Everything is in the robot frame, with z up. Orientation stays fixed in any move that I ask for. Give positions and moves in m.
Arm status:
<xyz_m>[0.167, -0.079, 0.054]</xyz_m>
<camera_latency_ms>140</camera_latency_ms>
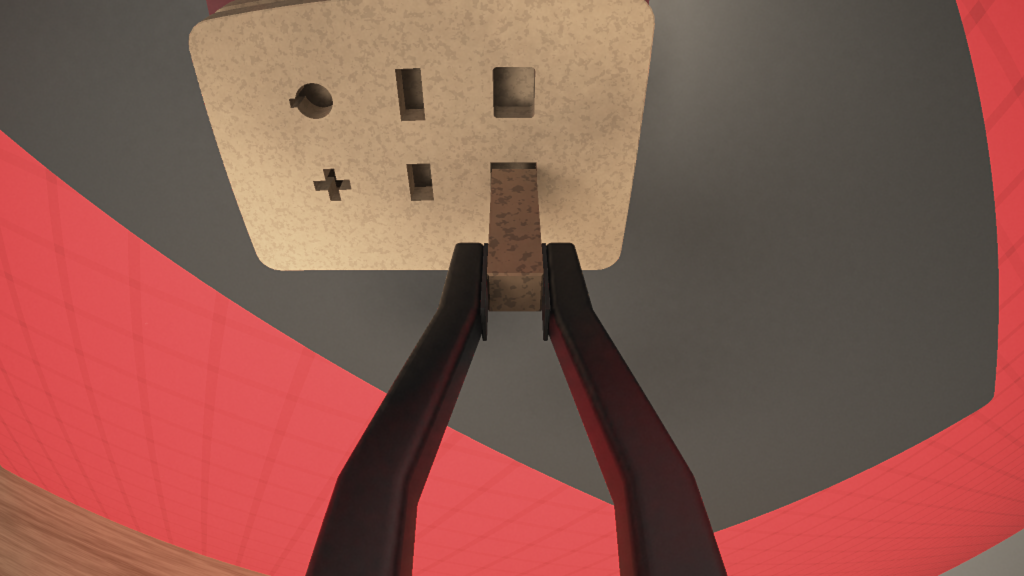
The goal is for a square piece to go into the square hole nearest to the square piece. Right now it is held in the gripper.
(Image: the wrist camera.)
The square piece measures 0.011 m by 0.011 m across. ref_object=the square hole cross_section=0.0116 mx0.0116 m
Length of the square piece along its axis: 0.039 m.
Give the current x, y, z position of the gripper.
[0.167, -0.079, 0.054]
